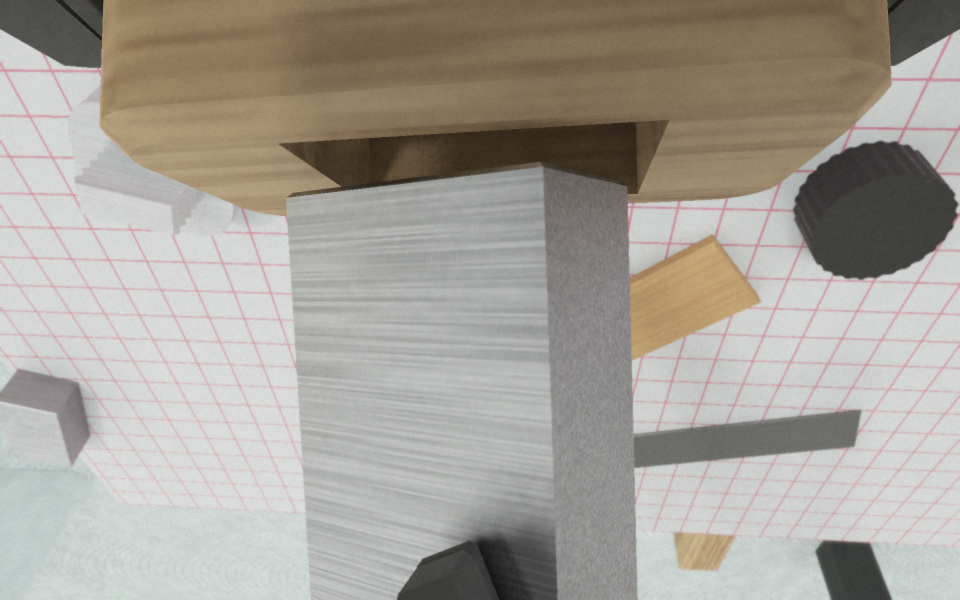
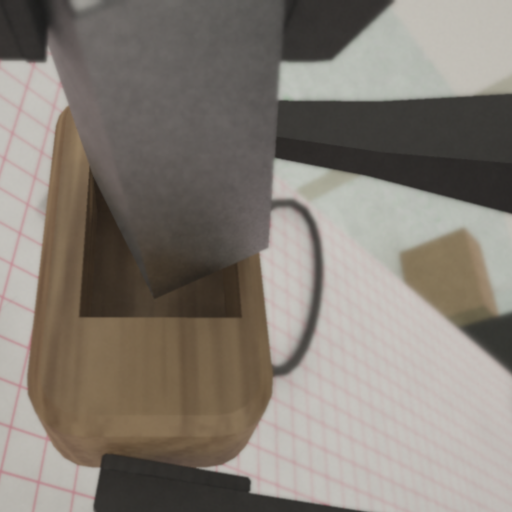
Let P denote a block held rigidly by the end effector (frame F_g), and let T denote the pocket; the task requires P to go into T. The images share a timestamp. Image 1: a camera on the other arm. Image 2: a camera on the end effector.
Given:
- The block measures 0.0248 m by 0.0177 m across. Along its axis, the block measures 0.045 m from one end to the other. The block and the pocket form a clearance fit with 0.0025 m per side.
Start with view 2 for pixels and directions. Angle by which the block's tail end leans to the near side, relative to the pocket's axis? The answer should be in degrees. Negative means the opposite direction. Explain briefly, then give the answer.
If it were straight, the block would be seen about 37° from end-on
It's seen about 37° from end-on
Its tail end leans 37 - 37 = 0°
Answer: 0
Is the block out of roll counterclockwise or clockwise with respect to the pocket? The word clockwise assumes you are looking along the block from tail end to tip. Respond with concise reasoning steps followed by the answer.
Across its tip, its midline runs from x=124, y=233 to x=226, y=189
Matched to the pocket, that would run from x=120, y=216 to x=232, y=207
So it's rolled about 23° counterclockwise
Answer: Counterclockwise
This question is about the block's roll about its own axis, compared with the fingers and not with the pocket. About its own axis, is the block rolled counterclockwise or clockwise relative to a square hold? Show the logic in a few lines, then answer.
Across its tip, its midline runs from x=124, y=233 to x=226, y=189
Square in the fingers, that would run from x=120, y=216 to x=232, y=206
So it's rolled about 23° counterclockwise
Answer: Counterclockwise
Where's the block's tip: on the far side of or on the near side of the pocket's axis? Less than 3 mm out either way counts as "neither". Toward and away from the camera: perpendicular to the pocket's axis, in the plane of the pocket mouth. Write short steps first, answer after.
View 2: tip at x=176, y=211, pocket at x=159, y=229
View 1: tip at x=459, y=187, pocket at x=485, y=172
Let g be the gap along the axis, d the offset away from view 2's camera, and s the offset to the right in view 2
s ≈ 2.3 mm
In view 2 it looks 2.8 mm out along the axis: 0.58 g + 0.82 d - 0.02 s = 2.8
In view 1 it looks 1.2 mm out along the axis: 0.96 g + 0.02 d - 0.27 s = 1.2
Solving: g = 1.9 mm, d = 2.2 mm
Answer: neither
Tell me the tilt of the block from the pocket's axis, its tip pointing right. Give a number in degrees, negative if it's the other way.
8
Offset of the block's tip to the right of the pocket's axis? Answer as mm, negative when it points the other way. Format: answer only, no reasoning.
2.3
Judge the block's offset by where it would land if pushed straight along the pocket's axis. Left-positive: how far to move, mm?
2.3 mm
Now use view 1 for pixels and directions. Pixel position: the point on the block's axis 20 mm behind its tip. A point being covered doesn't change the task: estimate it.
x=469, y=408
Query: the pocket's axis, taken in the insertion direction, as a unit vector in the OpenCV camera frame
[-0.01, -1.00, 0.07]
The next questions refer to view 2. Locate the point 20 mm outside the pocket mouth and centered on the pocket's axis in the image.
x=162, y=134
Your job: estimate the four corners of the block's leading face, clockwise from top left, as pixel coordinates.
x=97, y=178, x=192, y=138, x=264, y=248, x=156, y=296
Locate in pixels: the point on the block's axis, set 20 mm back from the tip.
x=159, y=113
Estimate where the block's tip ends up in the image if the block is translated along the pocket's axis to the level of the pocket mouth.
x=175, y=218
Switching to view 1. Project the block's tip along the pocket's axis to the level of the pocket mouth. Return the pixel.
x=459, y=166
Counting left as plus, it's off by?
2.3 mm
